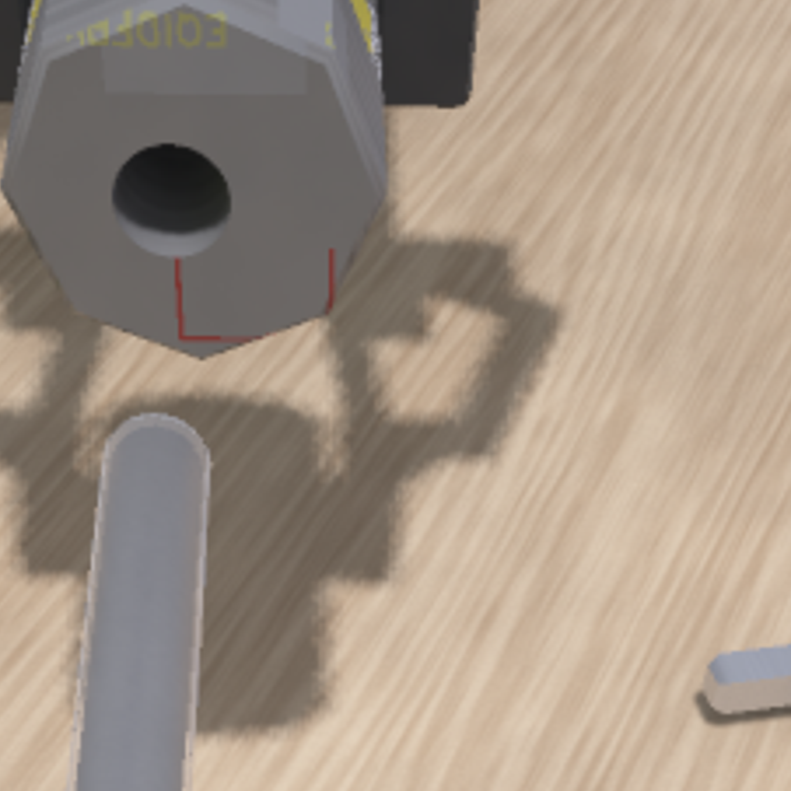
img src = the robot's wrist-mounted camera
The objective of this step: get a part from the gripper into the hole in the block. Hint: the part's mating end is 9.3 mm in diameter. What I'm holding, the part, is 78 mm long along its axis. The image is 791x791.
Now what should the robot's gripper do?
Shift the part 7.4 mm towards the camera. Then slide it straight in.

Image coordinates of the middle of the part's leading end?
(157, 455)

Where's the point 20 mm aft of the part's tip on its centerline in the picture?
(144, 616)

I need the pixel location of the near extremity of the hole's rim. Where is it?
(175, 144)

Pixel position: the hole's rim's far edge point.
(167, 256)

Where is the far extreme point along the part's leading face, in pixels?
(154, 494)

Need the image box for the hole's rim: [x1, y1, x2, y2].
[112, 144, 230, 256]

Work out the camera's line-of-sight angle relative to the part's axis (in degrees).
38

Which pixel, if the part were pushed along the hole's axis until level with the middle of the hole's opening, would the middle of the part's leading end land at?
(170, 276)

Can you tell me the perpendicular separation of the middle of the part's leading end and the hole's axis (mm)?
7.4
